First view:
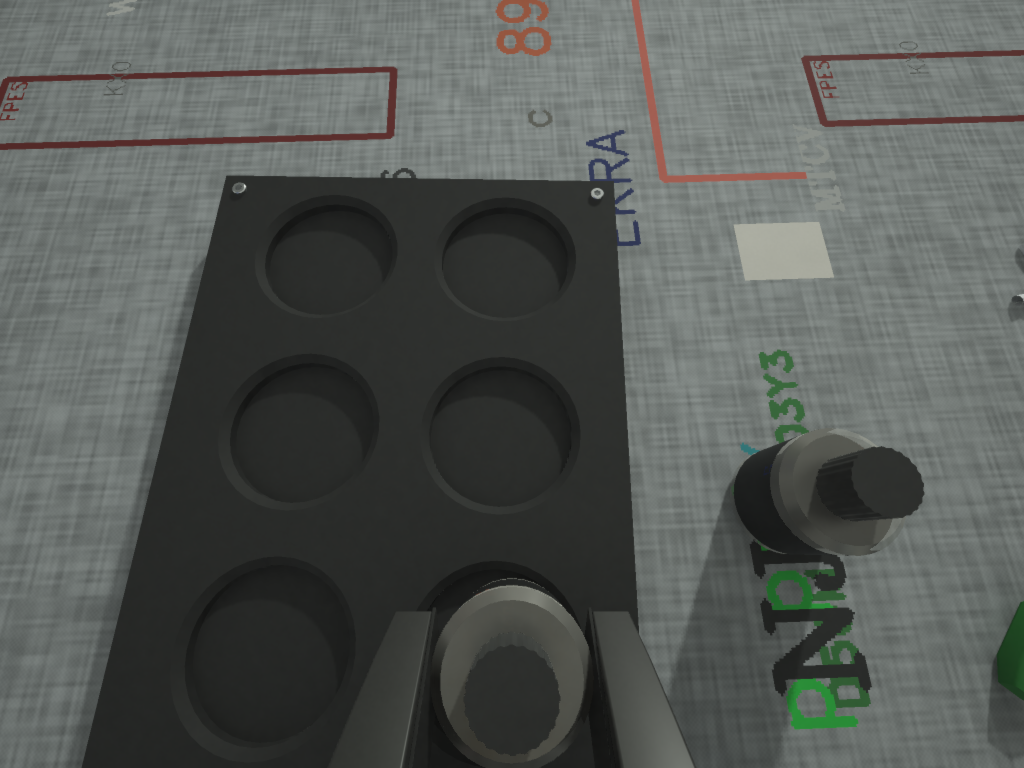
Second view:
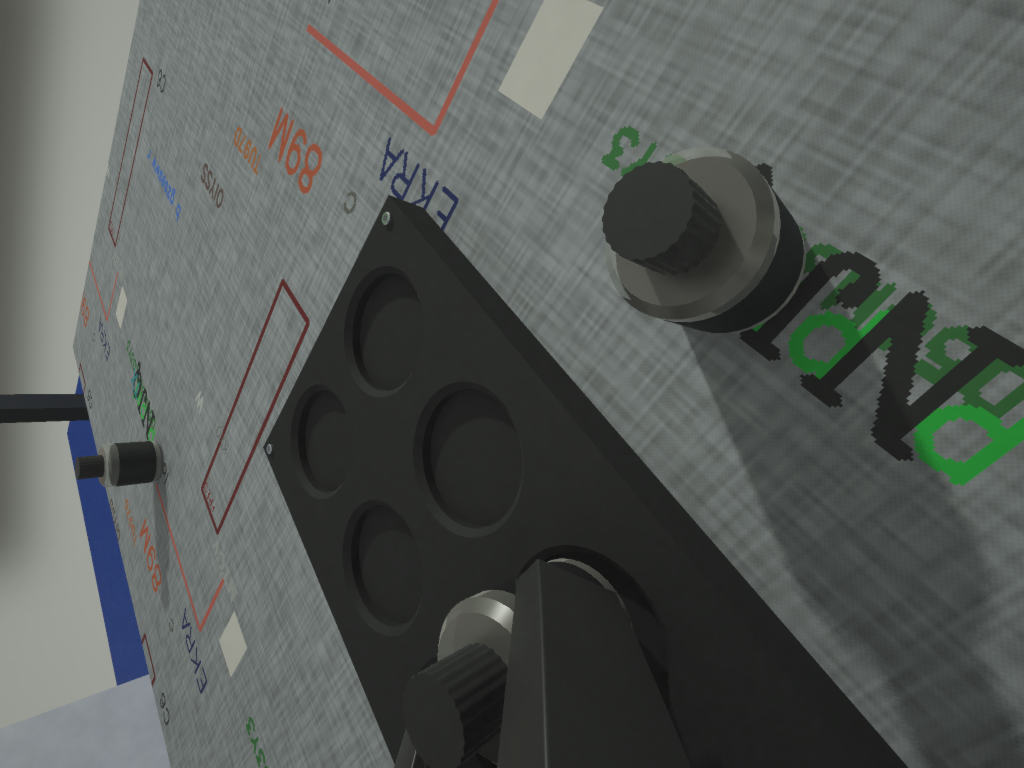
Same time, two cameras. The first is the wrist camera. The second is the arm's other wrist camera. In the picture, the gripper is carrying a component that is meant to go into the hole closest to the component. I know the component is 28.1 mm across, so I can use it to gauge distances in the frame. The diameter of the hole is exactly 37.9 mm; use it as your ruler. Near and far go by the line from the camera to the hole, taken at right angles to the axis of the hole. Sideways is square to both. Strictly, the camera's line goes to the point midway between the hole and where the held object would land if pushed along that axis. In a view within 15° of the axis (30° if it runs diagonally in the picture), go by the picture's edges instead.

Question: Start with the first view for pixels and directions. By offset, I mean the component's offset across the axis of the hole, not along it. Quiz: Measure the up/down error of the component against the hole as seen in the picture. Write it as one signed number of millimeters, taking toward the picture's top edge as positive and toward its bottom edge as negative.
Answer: +3.1 mm

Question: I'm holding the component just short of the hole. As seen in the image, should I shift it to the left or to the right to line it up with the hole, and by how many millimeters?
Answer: To the left, 4.0 mm

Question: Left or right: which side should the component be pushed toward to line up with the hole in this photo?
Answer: left
